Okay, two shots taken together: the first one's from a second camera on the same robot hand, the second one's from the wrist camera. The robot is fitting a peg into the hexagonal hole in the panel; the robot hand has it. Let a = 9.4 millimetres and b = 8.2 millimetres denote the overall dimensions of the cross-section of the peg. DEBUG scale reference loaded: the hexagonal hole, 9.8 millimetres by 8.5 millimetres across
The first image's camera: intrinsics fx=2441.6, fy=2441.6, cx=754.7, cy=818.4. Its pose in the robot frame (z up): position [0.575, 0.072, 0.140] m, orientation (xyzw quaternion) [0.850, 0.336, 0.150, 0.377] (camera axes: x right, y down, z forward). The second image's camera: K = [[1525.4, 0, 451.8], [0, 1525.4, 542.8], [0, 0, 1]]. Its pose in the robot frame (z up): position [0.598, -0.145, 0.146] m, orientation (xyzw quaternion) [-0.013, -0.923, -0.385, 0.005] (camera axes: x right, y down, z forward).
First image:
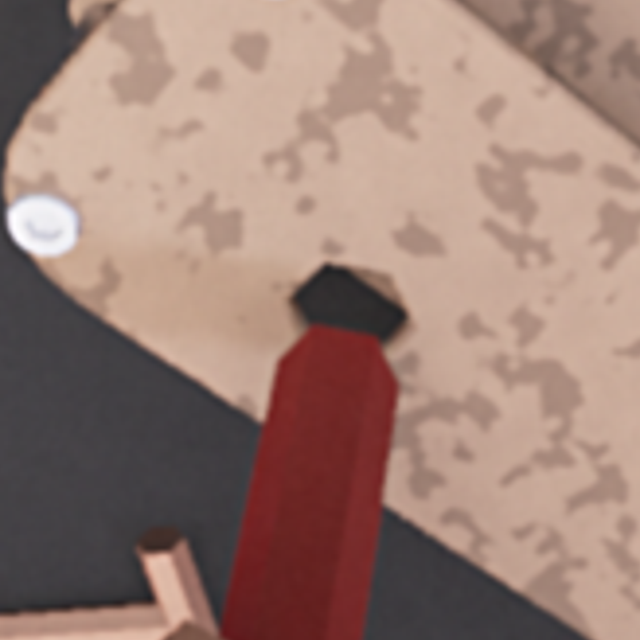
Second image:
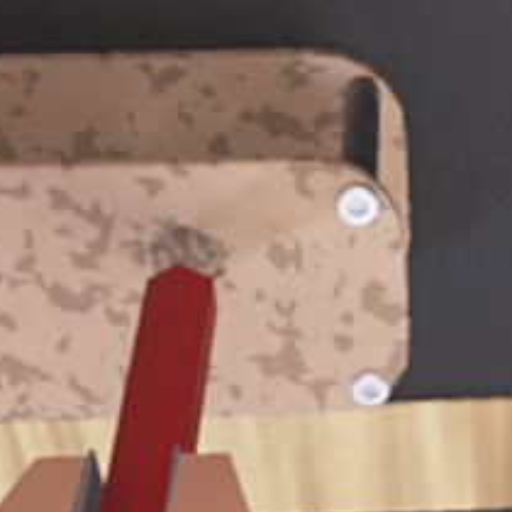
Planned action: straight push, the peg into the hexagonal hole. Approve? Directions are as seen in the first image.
Yes. It's lined up and straight, so push it straight in.
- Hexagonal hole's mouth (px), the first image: (349, 315)
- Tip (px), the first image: (338, 373)
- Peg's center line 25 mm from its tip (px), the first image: (298, 597)
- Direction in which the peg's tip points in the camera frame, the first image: [0.00, -0.74, 0.67]
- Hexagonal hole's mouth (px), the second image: (188, 260)
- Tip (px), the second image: (182, 294)
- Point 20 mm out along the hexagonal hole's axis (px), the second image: (171, 358)
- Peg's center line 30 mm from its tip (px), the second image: (153, 457)
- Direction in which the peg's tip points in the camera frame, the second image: [-0.02, -0.71, 0.70]
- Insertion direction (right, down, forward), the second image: [-0.02, -0.71, 0.70]
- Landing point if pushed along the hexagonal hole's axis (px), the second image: (188, 260)
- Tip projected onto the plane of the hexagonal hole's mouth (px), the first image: (349, 315)
